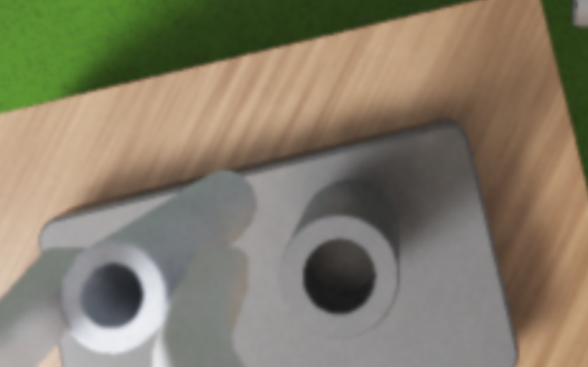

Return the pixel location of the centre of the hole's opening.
x=339, y=276
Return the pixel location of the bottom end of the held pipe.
x=223, y=204
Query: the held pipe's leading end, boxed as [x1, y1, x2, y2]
[190, 170, 256, 239]
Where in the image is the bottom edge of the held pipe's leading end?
x=223, y=239
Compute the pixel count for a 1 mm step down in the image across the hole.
6.0
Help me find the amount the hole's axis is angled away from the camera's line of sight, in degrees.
12.1°
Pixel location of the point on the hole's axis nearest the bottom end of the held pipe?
x=337, y=283
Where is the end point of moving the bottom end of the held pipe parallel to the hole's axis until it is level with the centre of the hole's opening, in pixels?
x=228, y=200
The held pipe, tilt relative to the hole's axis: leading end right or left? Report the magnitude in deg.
Right, 0.3°
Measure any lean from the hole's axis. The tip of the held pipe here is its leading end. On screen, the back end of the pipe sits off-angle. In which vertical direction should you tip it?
Down
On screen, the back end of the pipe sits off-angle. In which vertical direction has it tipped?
Up
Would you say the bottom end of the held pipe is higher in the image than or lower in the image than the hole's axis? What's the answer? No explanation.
Higher
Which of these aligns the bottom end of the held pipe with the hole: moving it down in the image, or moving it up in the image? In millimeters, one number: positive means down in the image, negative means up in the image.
12.9
